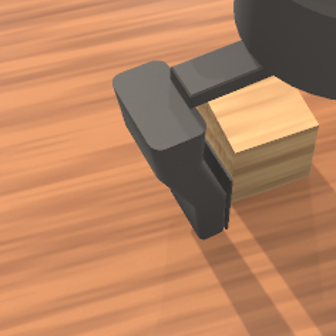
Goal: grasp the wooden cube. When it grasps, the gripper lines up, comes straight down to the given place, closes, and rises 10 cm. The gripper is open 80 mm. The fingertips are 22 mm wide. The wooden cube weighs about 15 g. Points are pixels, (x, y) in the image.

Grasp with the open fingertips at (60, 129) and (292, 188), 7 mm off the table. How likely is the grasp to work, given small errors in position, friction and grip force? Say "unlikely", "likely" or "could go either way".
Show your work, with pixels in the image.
Way in: a finger hits the wooden cube at (305, 130).
Answer: unlikely
